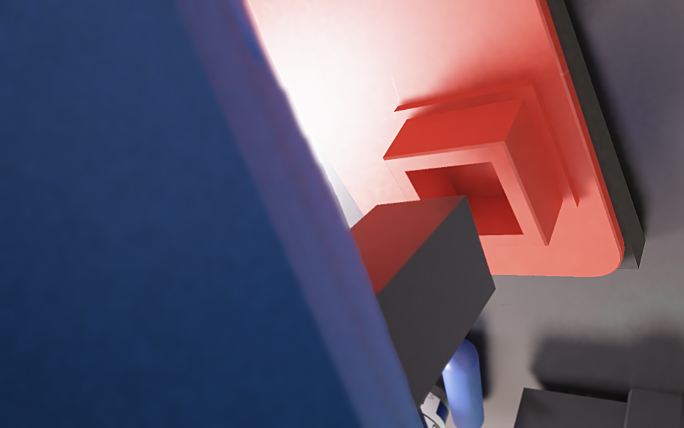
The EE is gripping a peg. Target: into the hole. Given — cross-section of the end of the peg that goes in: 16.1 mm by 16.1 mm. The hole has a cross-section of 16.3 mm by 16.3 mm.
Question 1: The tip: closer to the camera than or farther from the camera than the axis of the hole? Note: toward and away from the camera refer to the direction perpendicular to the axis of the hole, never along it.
Closer
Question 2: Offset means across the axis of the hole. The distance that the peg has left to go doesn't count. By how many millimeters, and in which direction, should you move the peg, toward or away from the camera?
2 mm away from the camera
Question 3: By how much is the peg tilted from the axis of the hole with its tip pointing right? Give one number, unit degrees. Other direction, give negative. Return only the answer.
10
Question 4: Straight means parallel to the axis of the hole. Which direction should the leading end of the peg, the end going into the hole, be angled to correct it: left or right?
left
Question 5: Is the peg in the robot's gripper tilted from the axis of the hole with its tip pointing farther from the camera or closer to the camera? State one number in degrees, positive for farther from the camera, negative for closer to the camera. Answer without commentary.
13
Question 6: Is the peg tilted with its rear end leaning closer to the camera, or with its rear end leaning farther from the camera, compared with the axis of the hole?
Closer
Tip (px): (434, 245)
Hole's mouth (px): (463, 202)
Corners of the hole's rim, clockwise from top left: (404, 171), (491, 161), (523, 234), (440, 236)
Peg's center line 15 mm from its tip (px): (388, 299)
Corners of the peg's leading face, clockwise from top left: (376, 204), (465, 194), (495, 288), (408, 288)
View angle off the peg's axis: 41 degrees
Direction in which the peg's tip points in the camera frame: [0.54, -0.46, 0.70]
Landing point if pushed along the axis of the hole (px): (460, 192)
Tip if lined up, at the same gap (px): (438, 255)
